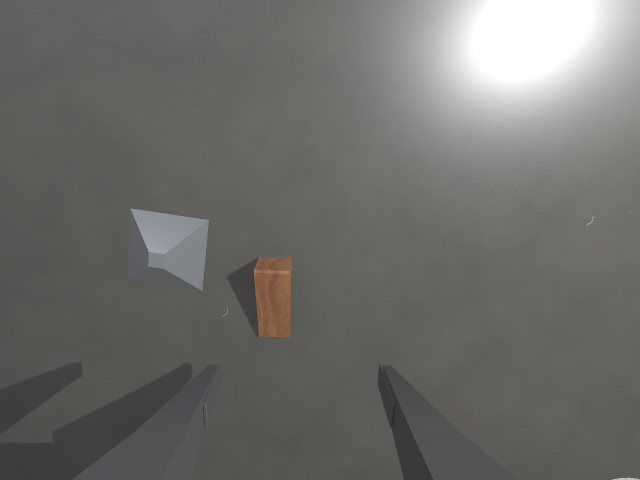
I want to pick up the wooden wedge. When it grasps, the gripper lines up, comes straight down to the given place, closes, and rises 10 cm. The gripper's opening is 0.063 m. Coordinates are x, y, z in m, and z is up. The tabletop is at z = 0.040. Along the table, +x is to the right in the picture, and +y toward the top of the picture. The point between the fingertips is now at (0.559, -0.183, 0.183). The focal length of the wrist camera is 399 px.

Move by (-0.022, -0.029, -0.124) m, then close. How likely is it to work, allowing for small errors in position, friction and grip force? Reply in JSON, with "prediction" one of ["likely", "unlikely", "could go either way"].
{"prediction": "could go either way"}
